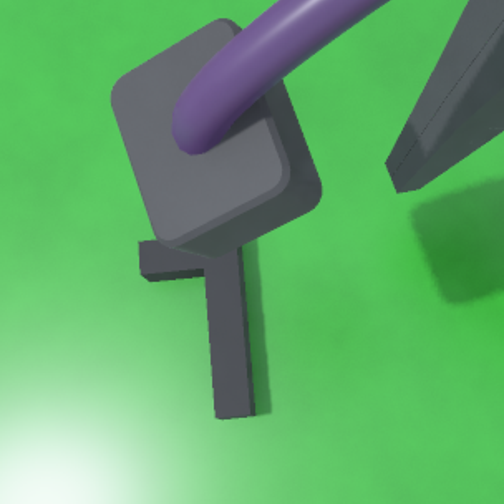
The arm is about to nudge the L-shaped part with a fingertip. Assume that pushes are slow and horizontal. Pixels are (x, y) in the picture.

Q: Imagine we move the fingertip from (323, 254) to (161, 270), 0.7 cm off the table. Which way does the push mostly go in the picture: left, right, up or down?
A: left

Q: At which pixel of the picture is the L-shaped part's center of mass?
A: (214, 308)

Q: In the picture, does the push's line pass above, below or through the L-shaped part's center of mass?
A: Above it

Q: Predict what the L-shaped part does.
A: It slides, and turns counterclockwise by about 40° (seen from above).
